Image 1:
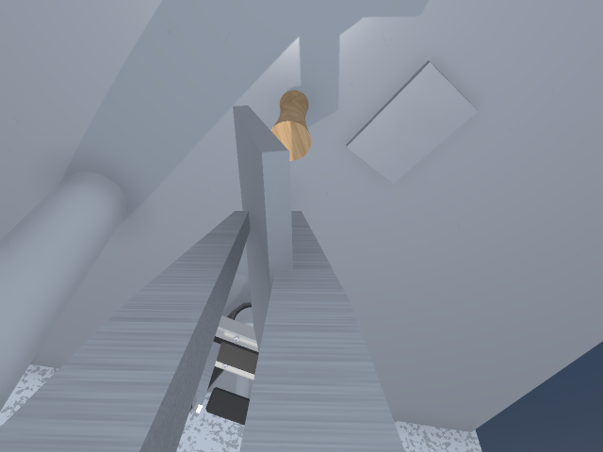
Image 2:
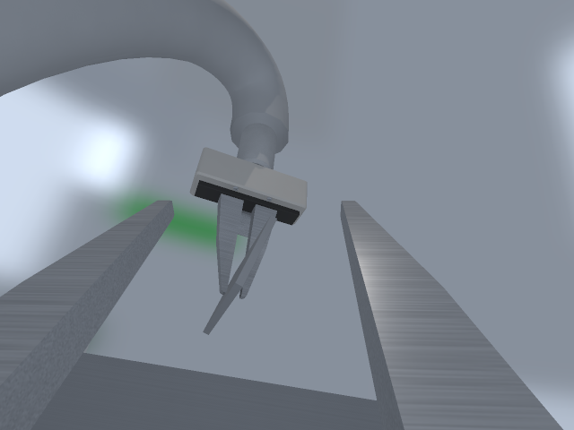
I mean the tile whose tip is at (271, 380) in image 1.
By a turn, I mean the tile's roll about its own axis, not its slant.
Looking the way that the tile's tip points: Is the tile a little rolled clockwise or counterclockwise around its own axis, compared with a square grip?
Counterclockwise
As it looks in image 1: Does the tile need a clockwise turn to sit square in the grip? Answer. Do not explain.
Yes
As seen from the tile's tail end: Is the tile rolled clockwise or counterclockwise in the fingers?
Counterclockwise
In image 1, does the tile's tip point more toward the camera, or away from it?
Away
